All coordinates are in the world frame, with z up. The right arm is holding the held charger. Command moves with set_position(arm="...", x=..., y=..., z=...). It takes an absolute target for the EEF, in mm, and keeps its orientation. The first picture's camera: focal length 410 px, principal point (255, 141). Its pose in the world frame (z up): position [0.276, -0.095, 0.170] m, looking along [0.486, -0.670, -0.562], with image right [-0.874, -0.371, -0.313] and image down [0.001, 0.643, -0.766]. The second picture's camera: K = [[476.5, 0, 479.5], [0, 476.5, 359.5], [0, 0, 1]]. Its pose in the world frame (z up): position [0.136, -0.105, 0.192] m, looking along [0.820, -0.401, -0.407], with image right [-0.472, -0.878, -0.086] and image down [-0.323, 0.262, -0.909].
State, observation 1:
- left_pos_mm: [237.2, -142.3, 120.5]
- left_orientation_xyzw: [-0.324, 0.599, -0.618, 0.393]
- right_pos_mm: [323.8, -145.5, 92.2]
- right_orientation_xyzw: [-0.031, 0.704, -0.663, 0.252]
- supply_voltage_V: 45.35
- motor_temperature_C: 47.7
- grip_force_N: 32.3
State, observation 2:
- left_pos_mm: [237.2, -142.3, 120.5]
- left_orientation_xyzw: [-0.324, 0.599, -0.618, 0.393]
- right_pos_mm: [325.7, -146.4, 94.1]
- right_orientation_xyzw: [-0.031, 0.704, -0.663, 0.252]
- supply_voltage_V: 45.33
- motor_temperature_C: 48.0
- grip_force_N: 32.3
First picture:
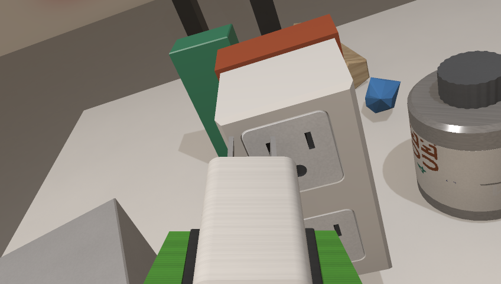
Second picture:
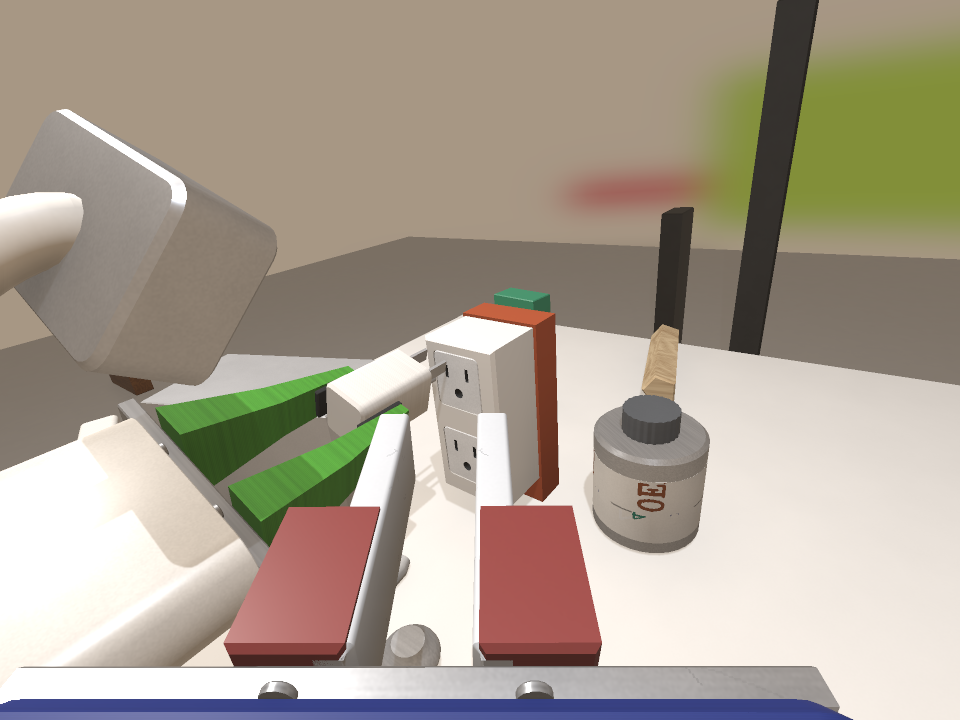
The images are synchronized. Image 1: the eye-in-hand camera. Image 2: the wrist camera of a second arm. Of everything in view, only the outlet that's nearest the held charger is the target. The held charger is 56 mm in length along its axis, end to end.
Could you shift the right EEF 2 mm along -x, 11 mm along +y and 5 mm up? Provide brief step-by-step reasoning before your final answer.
Now at [325.7, -146.4, 94.1]
Move by [-2.0, 11.0, 5.0]
x: 325.7 - 2.0 = 323.7
y: -146.4 + 11.0 = -135.4
z: 94.1 + 5.0 = 99.1
Final answer: set_position(arm="right", x=323.7, y=-135.4, z=99.1)

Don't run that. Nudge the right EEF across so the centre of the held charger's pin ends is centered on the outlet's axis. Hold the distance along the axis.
set_position(arm="right", x=314.2, y=-151.5, z=87.8)

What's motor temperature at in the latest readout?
48.0 C

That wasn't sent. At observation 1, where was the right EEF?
[323.8, -145.5, 92.2]
